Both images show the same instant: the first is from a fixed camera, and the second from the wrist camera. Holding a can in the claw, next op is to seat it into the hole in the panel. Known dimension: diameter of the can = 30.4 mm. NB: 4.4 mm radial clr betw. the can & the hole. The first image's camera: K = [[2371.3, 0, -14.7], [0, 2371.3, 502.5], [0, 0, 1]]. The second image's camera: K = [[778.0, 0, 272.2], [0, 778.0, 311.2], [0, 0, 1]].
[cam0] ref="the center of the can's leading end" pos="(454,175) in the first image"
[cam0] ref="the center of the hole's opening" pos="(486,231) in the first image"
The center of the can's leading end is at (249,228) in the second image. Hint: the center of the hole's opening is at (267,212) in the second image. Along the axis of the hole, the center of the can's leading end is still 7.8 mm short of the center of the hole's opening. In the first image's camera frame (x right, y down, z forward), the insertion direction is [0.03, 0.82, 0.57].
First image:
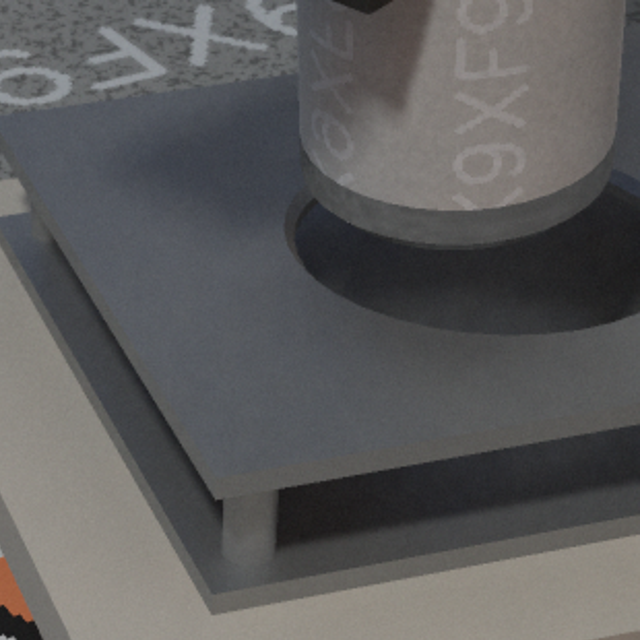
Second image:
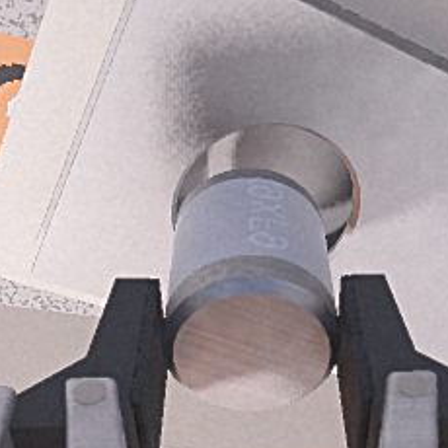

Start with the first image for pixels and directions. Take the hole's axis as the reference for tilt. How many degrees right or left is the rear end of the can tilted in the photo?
3° left.

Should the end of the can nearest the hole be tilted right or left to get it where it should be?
left

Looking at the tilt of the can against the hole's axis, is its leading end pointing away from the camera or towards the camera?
away

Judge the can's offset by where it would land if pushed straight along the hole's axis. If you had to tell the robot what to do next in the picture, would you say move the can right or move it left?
I'd say move it right.
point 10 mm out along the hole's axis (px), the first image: (496,143)
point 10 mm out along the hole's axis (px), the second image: (274,236)
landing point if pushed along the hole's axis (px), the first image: (448,244)
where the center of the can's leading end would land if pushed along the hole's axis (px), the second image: (244,209)

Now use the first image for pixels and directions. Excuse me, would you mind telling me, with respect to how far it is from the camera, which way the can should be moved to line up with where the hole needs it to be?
Farther from the camera

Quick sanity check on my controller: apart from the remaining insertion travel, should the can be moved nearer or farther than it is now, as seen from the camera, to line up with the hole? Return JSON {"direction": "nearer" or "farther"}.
{"direction": "farther"}
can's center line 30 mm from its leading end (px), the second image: (251,321)

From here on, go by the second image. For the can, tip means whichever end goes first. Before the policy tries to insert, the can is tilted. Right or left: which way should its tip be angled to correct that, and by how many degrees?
Left, 7 degrees

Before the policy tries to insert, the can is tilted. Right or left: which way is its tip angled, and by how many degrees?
Right, 7 degrees

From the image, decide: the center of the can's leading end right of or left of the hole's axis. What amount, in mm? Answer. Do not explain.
left, 5 mm

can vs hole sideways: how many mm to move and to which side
5 mm, right
